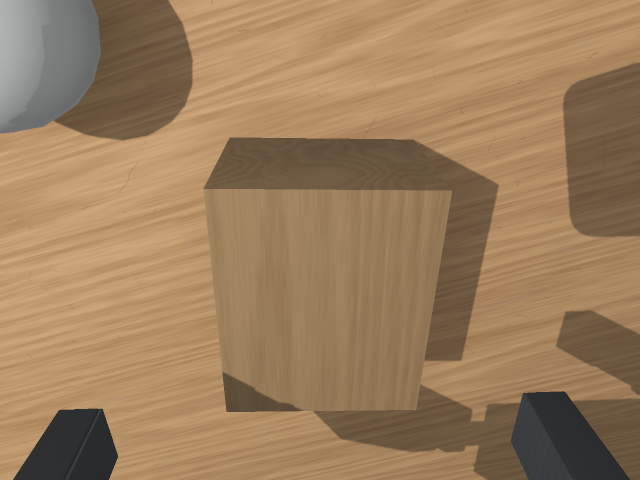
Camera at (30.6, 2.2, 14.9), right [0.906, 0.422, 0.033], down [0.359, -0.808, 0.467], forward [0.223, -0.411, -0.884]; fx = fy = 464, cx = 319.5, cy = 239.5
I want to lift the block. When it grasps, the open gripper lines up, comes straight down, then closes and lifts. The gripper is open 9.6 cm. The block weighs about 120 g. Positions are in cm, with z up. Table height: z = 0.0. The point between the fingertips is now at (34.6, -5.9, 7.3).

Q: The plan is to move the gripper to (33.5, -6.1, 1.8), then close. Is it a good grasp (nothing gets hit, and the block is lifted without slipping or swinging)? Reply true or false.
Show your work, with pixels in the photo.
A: Open fingertips: (136, 290) and (421, 281)
Their height above the table: 1.8 cm
Way in: clear.
The fingers overlap it by 2.7 cm from their tips.
Width at the pads: 6.0 cm
Once gripped, the pads press on it head-on.
Weight: about 120 g
Center of mass: (322, 272), 0.8 cm horizontally from the middle of where it's gripped
The pads can hold that.
Answer: true
